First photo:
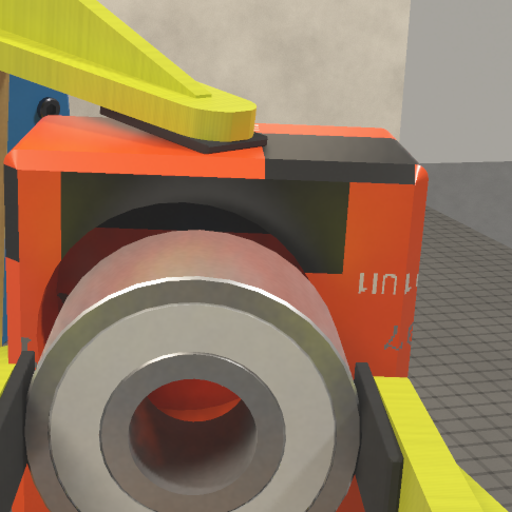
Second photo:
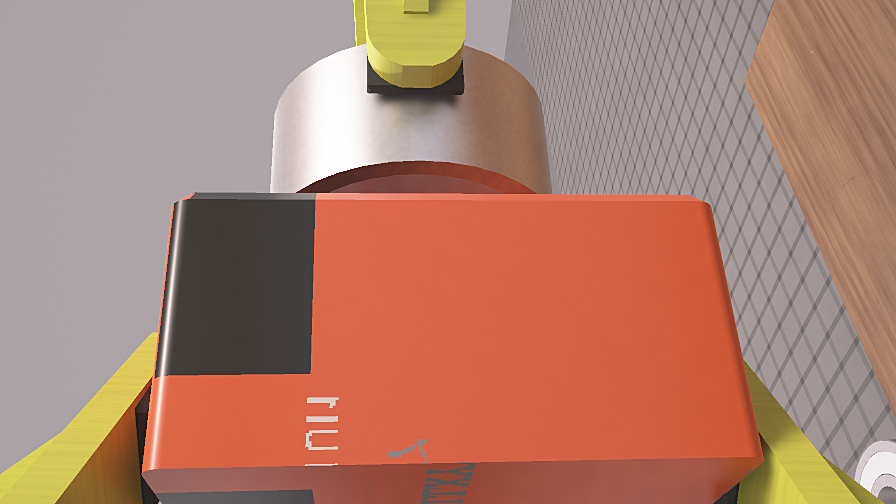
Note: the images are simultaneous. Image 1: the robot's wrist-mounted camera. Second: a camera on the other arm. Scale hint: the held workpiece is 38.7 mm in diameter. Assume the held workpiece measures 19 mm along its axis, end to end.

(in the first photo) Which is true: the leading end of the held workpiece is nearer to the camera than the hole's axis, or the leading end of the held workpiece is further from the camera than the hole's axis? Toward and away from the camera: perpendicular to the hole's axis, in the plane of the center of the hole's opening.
Further

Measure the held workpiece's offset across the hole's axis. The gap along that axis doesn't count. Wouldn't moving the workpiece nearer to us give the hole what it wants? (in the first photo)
Yes

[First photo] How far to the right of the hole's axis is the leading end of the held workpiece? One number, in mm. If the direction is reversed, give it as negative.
+2.3

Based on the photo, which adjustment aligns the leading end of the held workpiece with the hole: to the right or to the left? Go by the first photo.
Left
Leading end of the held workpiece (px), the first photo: (194, 371)
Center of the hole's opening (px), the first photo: (179, 340)
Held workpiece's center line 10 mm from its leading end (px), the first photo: (193, 404)
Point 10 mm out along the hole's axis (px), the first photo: (177, 369)
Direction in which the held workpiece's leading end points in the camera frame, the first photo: [-0.01, -0.30, 0.95]
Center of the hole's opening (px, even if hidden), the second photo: (406, 285)
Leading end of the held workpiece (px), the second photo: (413, 242)
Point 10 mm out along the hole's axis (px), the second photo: (405, 219)
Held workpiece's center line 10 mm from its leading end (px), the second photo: (411, 180)
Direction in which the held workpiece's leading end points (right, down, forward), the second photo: [0.04, 0.87, -0.49]
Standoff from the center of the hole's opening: 7.7 mm
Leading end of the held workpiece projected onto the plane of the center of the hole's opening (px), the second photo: (414, 293)
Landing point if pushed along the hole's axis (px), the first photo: (195, 348)
